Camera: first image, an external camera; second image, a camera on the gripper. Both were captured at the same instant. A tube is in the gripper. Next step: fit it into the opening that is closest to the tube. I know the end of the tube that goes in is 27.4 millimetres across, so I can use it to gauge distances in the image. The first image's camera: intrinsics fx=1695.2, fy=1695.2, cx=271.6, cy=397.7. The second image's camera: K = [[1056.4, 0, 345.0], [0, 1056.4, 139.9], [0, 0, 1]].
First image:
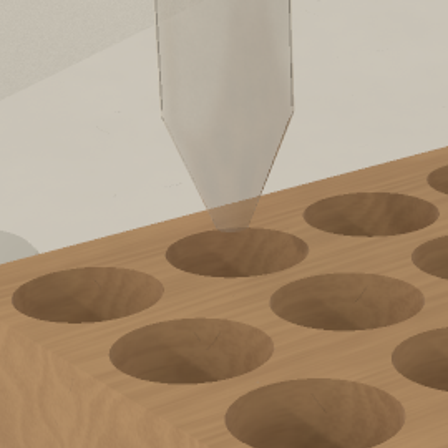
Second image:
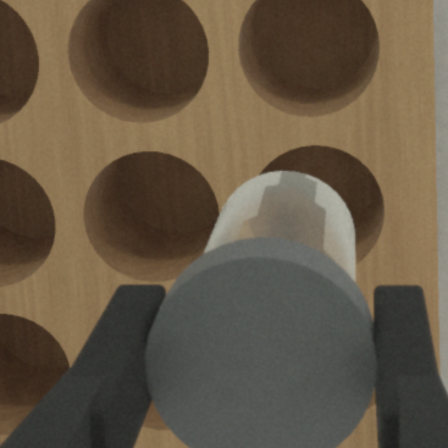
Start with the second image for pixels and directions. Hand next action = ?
Shift the tube 5.6 mm to the right and 3.5 mm away from the viewer. Then push it straight in.
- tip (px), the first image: (232, 226)
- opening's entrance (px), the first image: (237, 251)
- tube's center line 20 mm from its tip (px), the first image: (228, 134)
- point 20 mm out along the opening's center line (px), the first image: (233, 162)
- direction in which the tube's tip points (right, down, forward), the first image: [0.03, 0.90, 0.42]
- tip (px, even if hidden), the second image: (292, 203)
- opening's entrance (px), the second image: (316, 211)
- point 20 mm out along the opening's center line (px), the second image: (313, 239)
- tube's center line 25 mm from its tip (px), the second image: (285, 239)
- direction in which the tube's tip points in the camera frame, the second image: [0.00, -0.22, 0.98]
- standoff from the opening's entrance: 8.0 mm
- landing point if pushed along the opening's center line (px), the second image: (293, 193)
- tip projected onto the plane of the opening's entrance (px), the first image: (233, 262)

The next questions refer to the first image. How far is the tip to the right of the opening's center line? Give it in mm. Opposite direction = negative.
-0.9
